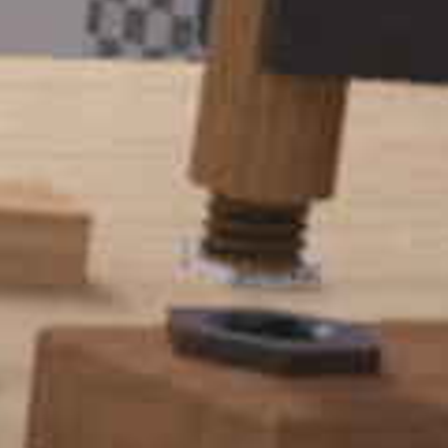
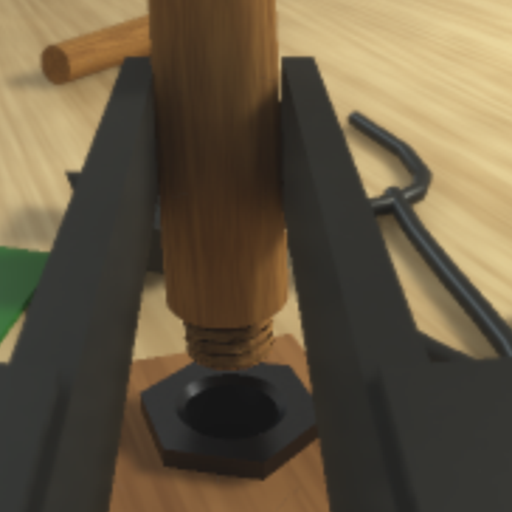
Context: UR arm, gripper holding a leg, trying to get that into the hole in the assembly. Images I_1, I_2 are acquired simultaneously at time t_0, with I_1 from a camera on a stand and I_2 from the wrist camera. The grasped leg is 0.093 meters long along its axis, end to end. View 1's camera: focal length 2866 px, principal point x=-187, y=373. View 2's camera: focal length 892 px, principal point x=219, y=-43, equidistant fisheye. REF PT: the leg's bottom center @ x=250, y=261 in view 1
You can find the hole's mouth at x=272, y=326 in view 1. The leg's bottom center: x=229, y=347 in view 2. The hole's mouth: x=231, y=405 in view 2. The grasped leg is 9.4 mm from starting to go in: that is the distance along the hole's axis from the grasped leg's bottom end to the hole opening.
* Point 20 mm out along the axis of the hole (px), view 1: x=290, y=190
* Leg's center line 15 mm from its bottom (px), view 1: x=264, y=159
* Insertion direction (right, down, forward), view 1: [-0.09, 0.97, 0.21]
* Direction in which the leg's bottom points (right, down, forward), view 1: [-0.10, 0.96, 0.26]
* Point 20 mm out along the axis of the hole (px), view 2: x=231, y=312
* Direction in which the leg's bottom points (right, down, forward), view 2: [0.05, 0.99, 0.15]
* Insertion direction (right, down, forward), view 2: [0.00, 0.99, 0.16]
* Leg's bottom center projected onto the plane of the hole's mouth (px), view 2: x=229, y=389
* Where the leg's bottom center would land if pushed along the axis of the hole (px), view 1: x=242, y=325

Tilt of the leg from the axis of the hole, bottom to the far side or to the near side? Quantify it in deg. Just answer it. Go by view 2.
Near side, 0.1°

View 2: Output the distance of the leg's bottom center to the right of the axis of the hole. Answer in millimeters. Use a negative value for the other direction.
0

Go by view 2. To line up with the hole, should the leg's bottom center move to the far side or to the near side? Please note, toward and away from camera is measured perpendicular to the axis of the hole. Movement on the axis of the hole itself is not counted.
Near side

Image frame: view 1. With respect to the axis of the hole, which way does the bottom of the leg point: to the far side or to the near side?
Far side

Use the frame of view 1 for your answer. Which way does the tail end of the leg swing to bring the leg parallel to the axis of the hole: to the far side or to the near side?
Far side

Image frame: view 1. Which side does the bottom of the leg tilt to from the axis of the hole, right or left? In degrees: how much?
Left, 0.9°
